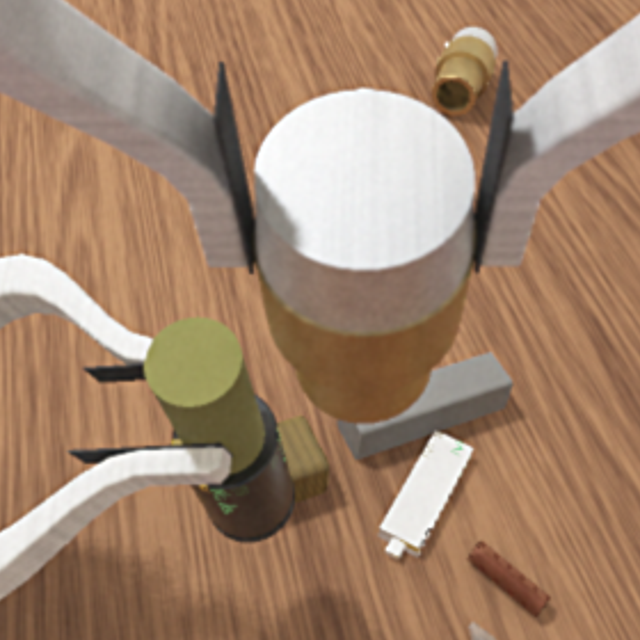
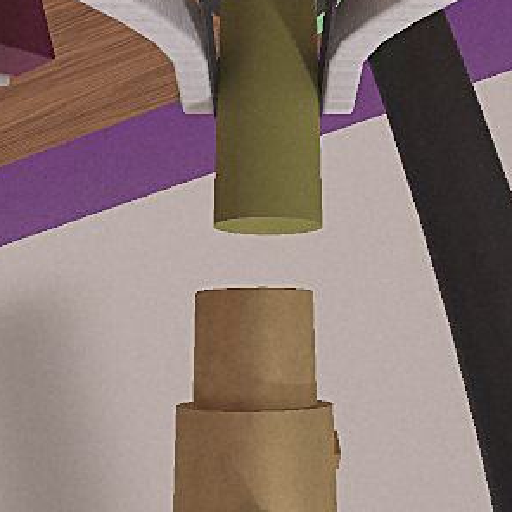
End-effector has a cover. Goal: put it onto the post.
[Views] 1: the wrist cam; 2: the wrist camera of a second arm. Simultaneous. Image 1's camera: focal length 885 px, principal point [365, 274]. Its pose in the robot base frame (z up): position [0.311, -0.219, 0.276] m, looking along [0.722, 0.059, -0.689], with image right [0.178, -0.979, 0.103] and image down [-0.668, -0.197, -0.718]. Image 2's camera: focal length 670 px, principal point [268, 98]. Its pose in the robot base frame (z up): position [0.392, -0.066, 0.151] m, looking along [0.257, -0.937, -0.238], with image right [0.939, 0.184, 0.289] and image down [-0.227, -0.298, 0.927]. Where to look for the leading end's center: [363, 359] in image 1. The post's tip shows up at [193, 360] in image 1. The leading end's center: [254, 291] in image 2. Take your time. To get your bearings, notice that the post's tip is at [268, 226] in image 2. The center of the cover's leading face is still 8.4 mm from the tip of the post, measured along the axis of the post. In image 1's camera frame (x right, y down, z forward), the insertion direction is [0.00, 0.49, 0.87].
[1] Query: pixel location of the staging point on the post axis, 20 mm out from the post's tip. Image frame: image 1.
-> [173, 313]
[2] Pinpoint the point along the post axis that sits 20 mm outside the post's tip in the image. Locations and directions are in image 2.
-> [268, 351]
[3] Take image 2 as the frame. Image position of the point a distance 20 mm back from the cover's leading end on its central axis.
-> [254, 394]
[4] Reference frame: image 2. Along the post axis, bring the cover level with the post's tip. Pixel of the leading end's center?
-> [254, 251]
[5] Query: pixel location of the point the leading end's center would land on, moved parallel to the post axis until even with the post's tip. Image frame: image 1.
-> [363, 377]
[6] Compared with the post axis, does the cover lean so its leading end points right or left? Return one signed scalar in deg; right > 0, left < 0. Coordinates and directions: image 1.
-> 0
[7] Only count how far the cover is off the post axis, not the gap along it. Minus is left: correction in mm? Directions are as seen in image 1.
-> -31 mm
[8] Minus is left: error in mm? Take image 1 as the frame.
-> 31 mm
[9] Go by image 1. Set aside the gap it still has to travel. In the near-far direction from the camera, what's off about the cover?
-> It's too near the camera.
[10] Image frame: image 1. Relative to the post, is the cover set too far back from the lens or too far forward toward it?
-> Too far forward toward the lens, 11 mm.
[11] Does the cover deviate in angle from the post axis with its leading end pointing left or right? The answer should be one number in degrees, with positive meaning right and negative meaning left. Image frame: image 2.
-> -1
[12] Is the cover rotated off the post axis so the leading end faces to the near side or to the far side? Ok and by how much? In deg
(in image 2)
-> 0°
